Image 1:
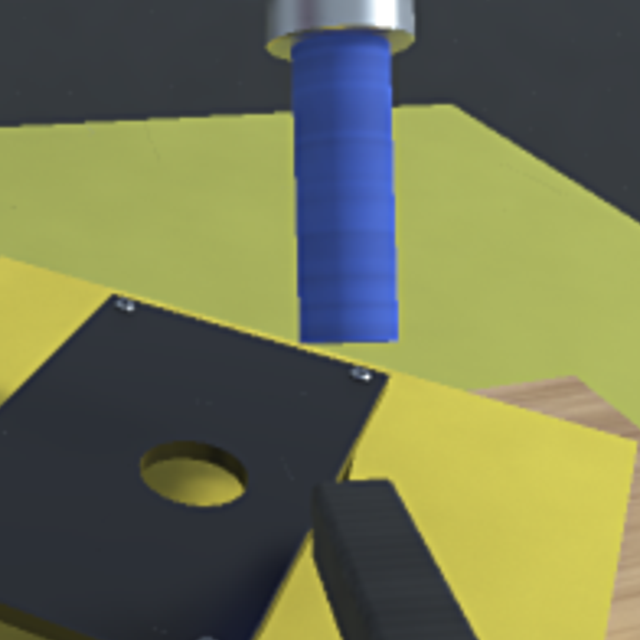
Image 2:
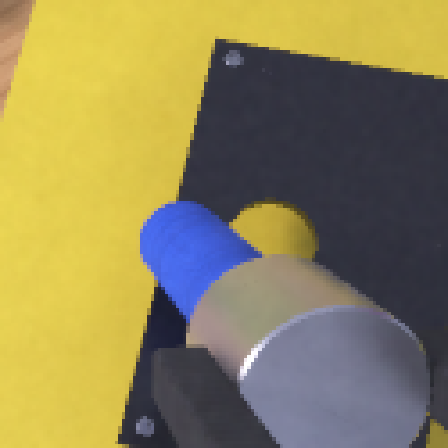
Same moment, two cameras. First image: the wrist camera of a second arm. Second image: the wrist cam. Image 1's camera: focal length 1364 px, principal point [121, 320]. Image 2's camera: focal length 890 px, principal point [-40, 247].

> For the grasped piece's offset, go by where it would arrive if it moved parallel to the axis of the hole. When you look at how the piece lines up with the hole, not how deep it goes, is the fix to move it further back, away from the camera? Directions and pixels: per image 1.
No
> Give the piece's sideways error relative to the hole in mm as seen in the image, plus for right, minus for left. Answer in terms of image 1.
+24 mm
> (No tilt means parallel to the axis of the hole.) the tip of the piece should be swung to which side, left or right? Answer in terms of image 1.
left
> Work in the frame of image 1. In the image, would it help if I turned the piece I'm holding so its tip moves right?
No
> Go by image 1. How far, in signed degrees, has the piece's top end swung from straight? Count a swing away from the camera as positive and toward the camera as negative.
+30°
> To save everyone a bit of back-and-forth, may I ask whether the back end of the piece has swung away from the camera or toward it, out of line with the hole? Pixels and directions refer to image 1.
Away
